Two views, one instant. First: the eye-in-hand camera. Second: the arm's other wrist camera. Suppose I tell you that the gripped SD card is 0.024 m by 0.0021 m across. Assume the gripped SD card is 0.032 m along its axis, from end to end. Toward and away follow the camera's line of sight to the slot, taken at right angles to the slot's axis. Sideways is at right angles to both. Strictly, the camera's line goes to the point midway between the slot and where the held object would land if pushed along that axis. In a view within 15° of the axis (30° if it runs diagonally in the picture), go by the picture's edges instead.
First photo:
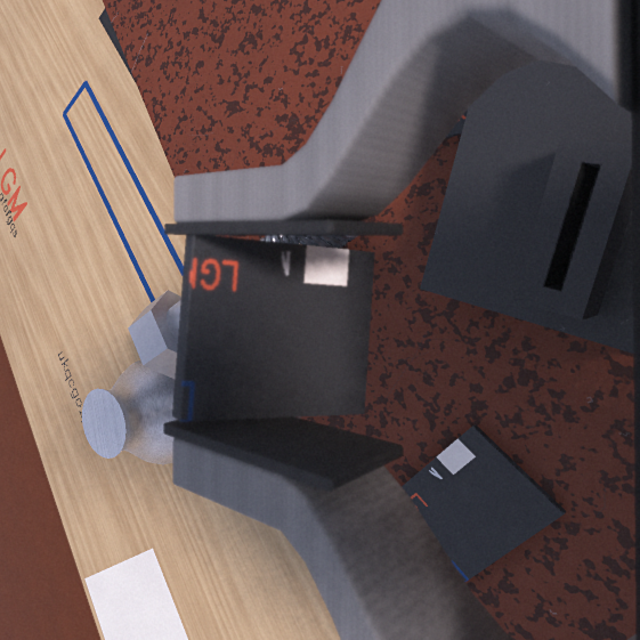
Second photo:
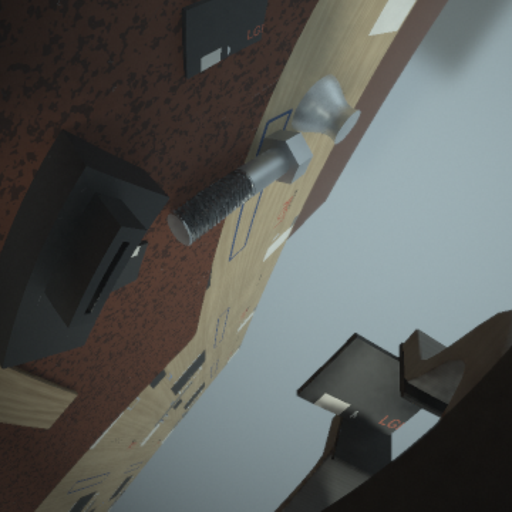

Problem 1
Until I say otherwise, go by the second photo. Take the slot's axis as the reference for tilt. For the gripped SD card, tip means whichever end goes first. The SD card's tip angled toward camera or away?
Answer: toward

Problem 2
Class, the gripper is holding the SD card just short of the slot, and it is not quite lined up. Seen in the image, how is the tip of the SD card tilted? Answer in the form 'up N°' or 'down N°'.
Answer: down 7°

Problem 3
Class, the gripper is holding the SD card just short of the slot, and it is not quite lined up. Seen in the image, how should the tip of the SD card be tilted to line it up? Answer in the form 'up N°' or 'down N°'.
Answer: up 7°

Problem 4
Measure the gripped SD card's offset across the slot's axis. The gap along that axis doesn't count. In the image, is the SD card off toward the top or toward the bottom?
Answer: Top

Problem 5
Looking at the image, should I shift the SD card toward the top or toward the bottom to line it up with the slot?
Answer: Shift it toward the bottom of the image.
